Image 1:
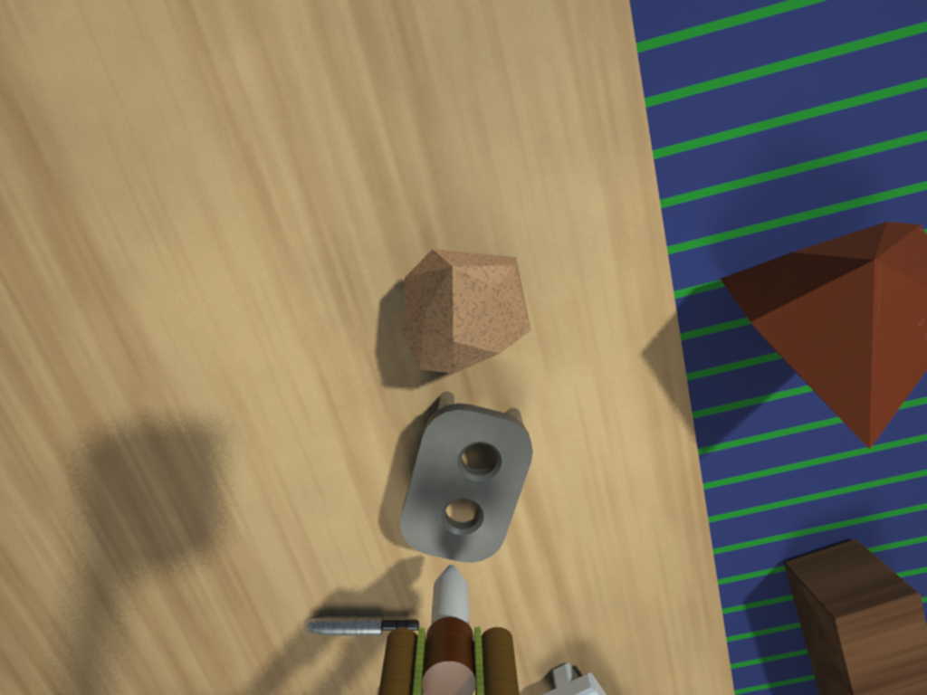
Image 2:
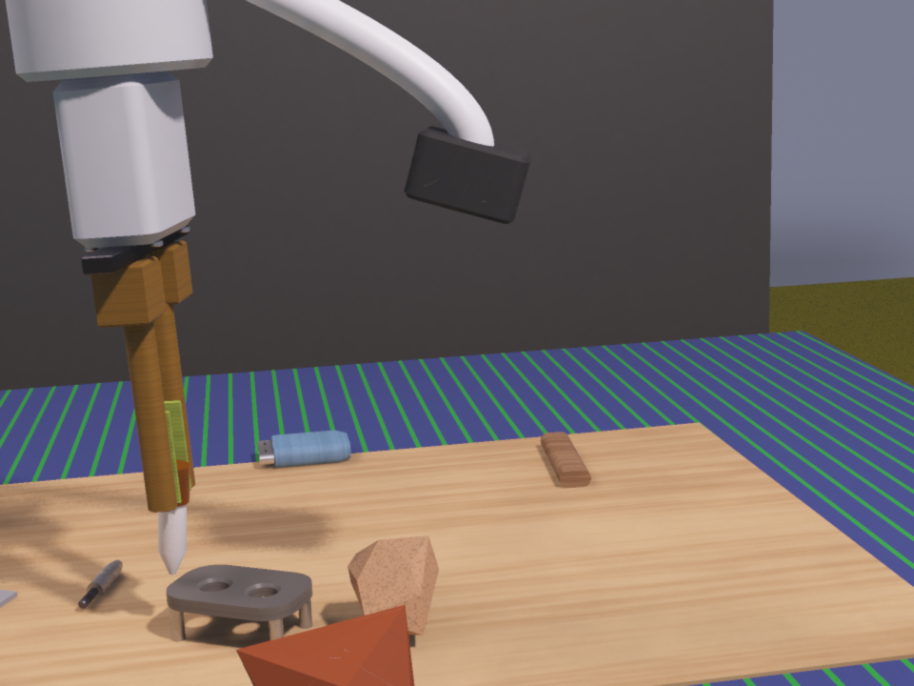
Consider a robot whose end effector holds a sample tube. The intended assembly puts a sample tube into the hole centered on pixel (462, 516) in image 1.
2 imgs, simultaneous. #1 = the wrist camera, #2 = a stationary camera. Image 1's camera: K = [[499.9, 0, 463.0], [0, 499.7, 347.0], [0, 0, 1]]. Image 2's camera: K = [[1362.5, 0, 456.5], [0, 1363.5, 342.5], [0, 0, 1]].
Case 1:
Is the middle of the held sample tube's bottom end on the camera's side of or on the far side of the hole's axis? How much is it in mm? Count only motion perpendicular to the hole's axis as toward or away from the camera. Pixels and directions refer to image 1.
far side, 16.9 mm
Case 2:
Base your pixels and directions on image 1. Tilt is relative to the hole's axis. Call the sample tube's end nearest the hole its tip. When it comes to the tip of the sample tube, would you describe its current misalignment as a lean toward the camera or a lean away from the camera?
Away
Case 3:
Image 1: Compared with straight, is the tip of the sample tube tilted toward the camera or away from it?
The tip is tilted 5° away from the camera.
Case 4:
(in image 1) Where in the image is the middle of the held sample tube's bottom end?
[451, 568]
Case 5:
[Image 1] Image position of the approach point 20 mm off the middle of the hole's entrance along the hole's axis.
[463, 561]
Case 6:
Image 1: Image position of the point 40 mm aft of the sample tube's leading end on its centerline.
[449, 674]
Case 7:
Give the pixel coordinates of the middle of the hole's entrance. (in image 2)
[214, 584]
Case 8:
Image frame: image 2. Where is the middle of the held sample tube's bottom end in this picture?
[172, 573]
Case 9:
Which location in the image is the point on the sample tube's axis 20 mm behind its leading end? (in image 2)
[172, 523]
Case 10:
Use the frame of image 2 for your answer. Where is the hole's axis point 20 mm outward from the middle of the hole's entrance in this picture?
[210, 533]
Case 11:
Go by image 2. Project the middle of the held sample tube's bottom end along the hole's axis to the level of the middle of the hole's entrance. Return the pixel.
[173, 580]
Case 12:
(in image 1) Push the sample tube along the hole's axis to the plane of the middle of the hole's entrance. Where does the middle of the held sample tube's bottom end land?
[451, 561]
